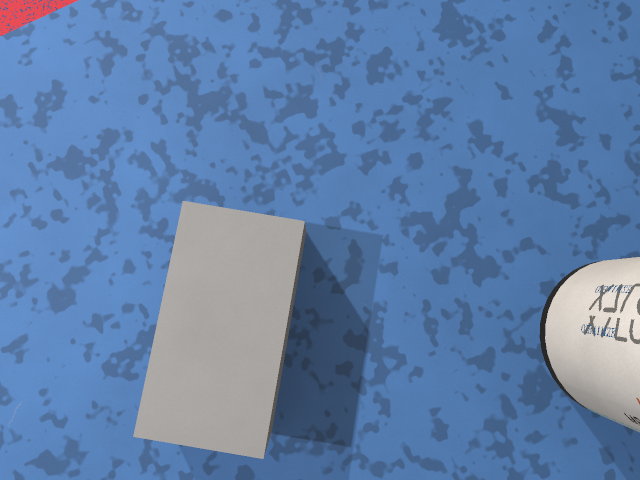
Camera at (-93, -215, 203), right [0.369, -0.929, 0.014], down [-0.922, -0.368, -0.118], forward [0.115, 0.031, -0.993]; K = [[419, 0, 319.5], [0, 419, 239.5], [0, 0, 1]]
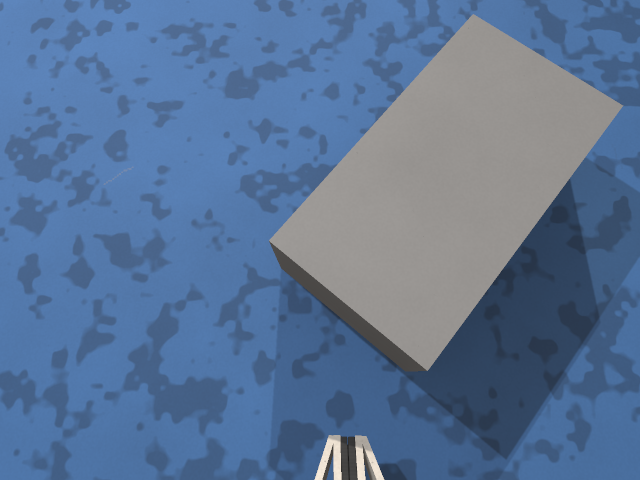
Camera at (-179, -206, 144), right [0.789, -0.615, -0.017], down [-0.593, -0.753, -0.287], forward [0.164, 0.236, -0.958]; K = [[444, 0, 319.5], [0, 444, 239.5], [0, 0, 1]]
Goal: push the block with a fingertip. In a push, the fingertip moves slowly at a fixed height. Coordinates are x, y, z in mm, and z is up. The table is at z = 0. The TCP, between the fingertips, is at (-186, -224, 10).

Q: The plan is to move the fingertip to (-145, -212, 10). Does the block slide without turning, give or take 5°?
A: No

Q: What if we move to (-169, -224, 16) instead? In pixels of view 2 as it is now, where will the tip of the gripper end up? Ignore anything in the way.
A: (397, 402)
